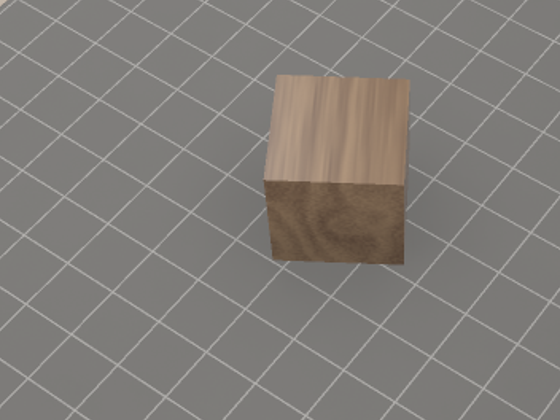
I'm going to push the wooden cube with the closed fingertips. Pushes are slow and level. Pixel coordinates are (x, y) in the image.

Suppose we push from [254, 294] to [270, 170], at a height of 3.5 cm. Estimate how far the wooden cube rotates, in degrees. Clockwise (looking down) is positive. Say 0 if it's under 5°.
38
